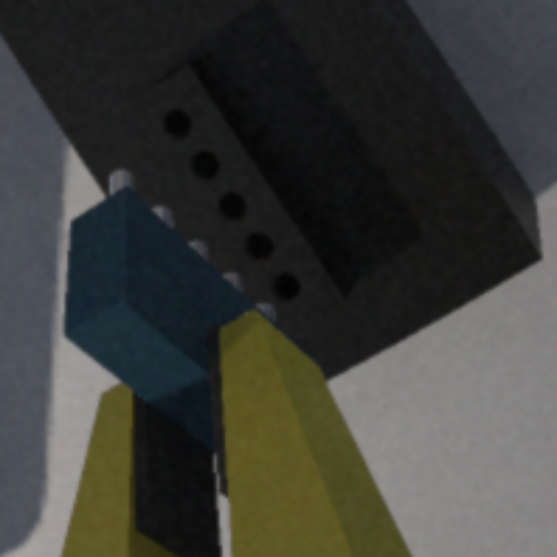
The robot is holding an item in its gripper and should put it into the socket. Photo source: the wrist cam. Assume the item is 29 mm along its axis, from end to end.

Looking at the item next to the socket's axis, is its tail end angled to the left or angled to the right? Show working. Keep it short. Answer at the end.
Leading end at (196, 249)
20 mm back along its center line: (204, 355)
If it were straight, that would be at (152, 297)
The difference has a component of 46.5 px to the right
At about 7.91 px/mm, that's 46.5 / 7.91 = 5.9 mm
Its tail end leans asin(5.9 / 20) = 17° that way, so its leading end points to the left
Answer: right
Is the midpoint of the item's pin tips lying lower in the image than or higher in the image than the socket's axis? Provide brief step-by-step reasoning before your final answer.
Leading end at (196, 249), socket at (232, 206)
Gap along the axis ≈ 26.1 mm
Pushed straight in, it lands at (240, 200)
Its miss has a component of 6.0 px toward the top of the picture
Scale that way ≈ 5.97 px/mm
Offset = 6.0 / 5.97 = 1.0 mm
Answer: higher
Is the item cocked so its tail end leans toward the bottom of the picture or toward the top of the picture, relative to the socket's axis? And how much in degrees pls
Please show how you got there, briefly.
Leading end at (196, 249)
20 mm back along its center line: (204, 355)
If it were straight, that would be at (152, 297)
The difference has a component of 59.9 px toward the bottom of the picture
At about 7.46 px/mm, that's 59.9 / 7.46 = 8.0 mm
Its tail end leans asin(8.0 / 20) = 24° that way, so its leading end points toward the top of the picture
Answer: down, 24°
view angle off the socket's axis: 21°
